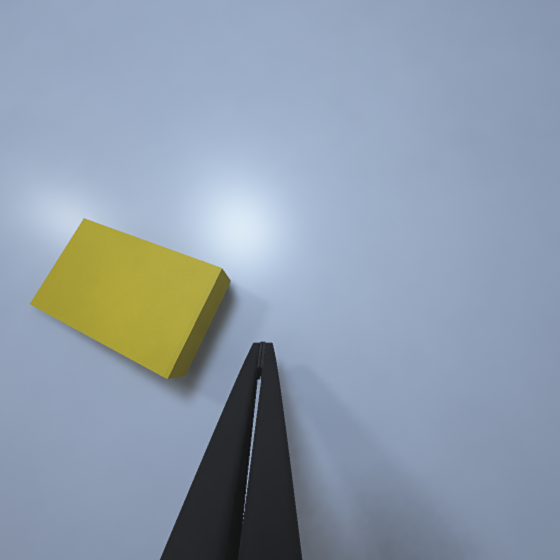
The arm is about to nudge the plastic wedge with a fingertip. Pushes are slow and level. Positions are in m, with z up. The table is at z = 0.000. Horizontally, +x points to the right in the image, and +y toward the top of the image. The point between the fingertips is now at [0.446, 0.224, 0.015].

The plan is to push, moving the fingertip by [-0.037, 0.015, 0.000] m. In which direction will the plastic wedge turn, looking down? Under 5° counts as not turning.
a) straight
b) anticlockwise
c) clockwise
a

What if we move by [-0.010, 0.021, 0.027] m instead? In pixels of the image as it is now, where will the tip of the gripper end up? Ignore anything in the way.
[229, 285]

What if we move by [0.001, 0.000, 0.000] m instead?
[264, 347]

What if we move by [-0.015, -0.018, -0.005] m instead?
[229, 390]

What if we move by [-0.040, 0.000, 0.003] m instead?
[166, 347]

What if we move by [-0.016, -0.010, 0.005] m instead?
[221, 371]
